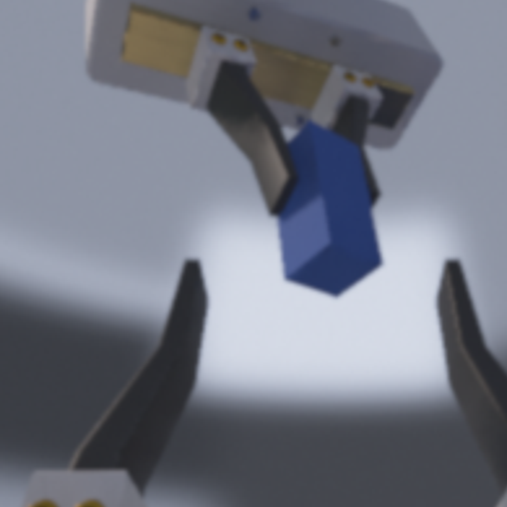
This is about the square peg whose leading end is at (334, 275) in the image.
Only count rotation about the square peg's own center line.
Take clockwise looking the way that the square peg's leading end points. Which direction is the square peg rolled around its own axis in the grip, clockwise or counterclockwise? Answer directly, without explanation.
Counterclockwise
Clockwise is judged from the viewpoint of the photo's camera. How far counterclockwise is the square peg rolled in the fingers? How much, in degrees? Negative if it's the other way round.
-14
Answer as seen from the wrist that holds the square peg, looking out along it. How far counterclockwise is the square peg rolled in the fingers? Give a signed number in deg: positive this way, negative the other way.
+14
